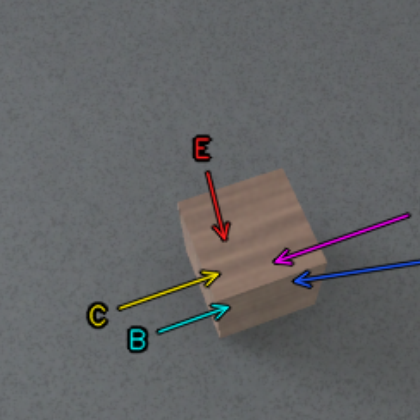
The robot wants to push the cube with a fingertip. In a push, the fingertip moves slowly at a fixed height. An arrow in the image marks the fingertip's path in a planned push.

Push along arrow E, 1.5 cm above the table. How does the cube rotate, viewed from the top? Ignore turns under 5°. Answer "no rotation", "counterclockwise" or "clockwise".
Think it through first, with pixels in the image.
The push goes from (207, 172) to (224, 238).
In the image, it goes mostly down.
The center of mass is at (250, 256). Projected to the push's height, it's at (249, 261).
The push's line passes left of the center of mass.
Pushing down, left of the center of mass, turns it counterclockwise.
Answer: counterclockwise
